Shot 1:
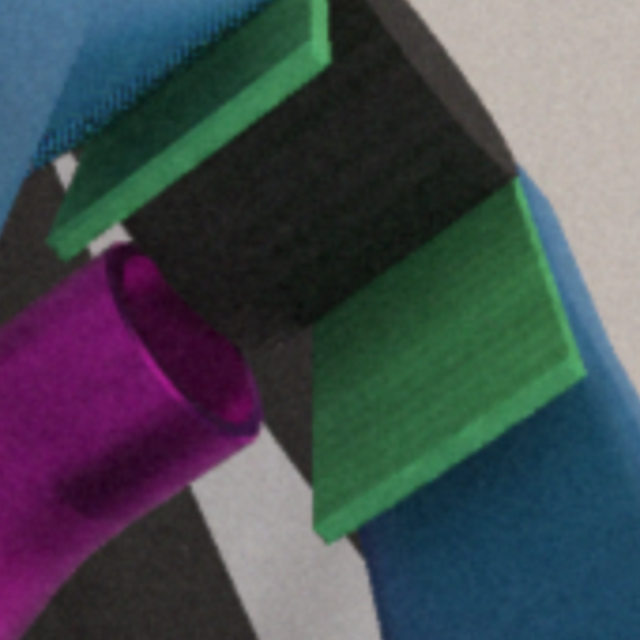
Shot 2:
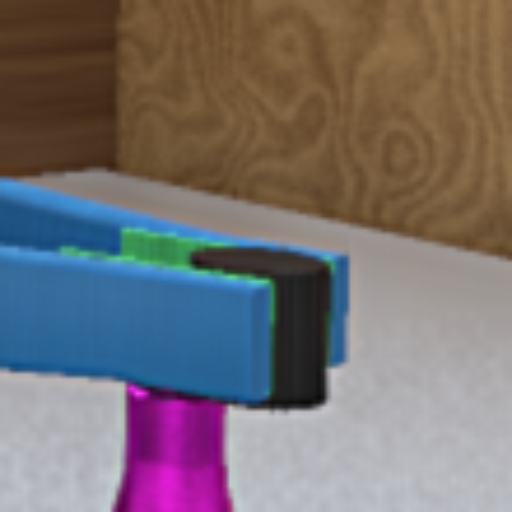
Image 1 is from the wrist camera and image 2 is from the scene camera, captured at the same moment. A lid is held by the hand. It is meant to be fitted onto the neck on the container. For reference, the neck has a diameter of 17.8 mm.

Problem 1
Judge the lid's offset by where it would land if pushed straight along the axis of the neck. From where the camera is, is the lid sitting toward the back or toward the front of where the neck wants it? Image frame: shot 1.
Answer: back
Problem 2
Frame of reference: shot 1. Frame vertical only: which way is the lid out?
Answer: Toward the top
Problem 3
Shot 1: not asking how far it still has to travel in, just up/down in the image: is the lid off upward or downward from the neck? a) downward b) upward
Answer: b
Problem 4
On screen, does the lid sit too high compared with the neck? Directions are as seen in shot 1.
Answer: Yes
